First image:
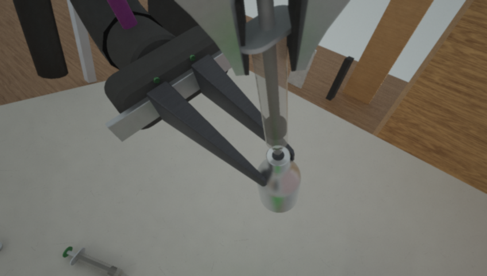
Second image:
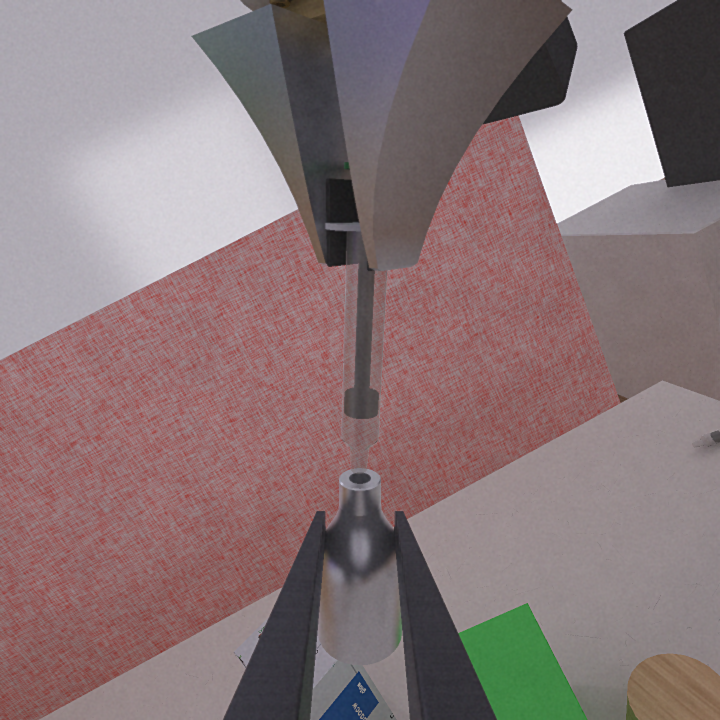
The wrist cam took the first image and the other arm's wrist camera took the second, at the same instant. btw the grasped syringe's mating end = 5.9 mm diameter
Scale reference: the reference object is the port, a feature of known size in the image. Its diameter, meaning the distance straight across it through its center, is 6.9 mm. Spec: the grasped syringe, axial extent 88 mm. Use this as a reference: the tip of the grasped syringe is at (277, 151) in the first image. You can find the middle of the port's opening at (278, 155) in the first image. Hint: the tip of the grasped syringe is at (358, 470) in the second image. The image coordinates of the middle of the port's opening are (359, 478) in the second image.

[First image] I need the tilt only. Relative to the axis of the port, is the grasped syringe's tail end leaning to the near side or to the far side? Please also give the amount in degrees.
near side, 1.0°
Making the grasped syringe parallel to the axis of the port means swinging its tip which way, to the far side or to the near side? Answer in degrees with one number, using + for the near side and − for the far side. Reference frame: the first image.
1.0
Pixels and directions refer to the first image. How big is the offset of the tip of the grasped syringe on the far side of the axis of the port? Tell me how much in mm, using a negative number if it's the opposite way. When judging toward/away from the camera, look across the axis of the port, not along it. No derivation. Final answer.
1
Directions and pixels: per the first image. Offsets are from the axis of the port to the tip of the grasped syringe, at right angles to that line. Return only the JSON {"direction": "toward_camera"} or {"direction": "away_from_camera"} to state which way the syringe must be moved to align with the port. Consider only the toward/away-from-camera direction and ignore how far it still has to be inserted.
{"direction": "toward_camera"}
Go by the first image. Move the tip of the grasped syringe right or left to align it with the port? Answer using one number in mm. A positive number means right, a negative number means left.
0
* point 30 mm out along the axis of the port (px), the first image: (277, 122)
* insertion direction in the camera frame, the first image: [0.13, 0.55, 0.83]
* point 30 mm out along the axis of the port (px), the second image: (359, 387)
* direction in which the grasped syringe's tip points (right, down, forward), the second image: [-0.04, 0.95, 0.31]
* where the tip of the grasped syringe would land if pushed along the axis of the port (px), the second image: (358, 479)
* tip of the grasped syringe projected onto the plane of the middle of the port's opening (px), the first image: (277, 153)
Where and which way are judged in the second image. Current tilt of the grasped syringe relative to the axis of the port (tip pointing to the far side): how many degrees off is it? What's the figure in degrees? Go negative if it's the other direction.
0.6
